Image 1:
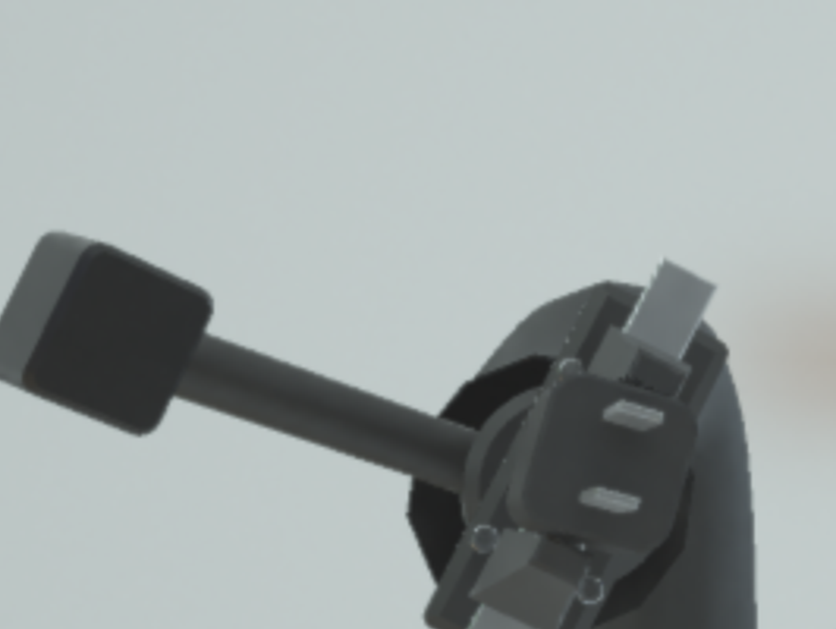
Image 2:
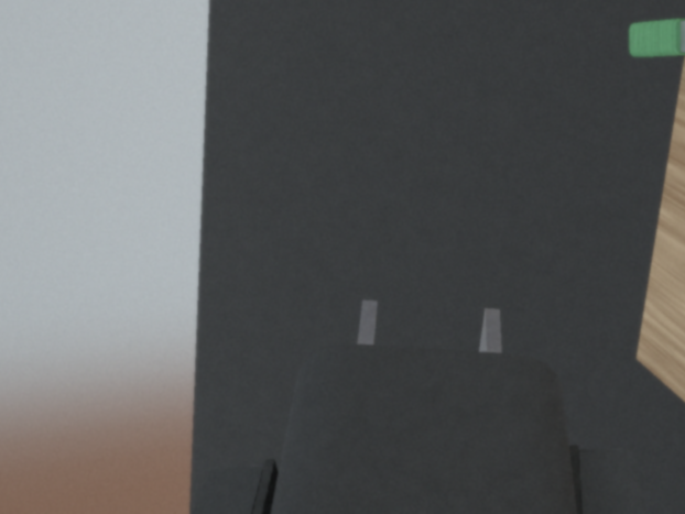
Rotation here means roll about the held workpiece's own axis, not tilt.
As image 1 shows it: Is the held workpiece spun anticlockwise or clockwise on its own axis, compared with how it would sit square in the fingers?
anticlockwise
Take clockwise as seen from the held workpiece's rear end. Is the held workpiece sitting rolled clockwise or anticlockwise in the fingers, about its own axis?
clockwise
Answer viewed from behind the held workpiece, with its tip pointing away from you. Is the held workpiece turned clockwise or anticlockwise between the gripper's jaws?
clockwise
